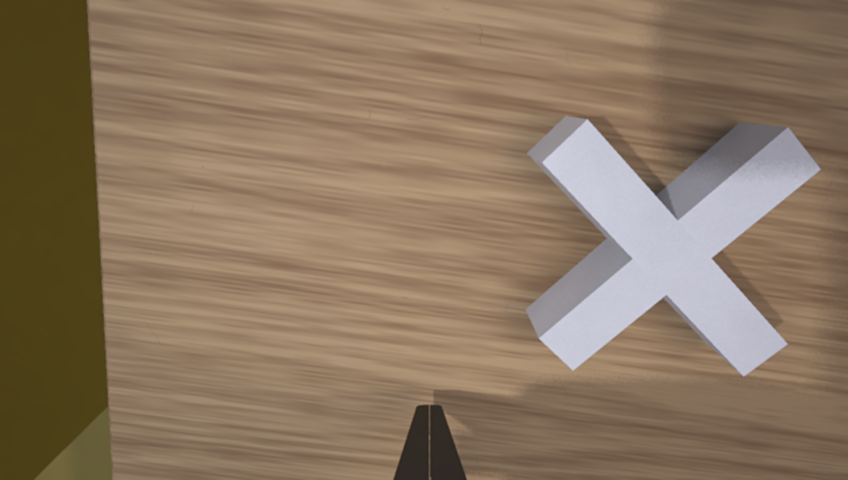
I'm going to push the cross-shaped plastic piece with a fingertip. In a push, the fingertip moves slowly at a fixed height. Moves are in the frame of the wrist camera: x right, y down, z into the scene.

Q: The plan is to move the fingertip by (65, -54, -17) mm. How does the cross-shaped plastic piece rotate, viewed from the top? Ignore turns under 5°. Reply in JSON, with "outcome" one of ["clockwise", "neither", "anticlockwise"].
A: {"outcome": "neither"}

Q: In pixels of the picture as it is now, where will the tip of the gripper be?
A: (622, 268)

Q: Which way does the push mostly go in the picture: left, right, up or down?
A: right

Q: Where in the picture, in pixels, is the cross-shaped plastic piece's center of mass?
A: (655, 247)
